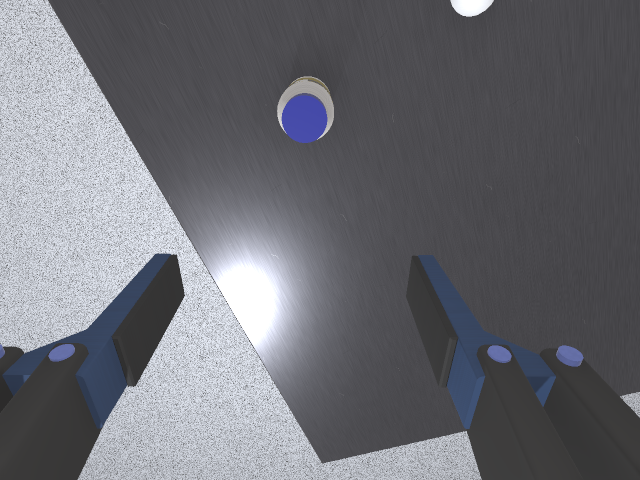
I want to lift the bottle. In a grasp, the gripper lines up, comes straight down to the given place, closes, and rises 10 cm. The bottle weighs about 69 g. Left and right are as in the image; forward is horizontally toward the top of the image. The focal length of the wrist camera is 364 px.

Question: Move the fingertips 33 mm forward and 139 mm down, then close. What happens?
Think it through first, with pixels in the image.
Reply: Open fingertips: (244, 111) and (365, 113)
Their height above the table: 83 mm
Way in: clear.
The fingers overlap it by 12 mm from their tips.
Width at the pads: 27 mm
Once gripped, the pads press on it head-on.
Weight: about 69 g
Center of mass: (306, 108), 3 mm horizontally from the middle of where it's gripped
The pads can hold that.
Answer: It's held firmly, and lifts cleanly.
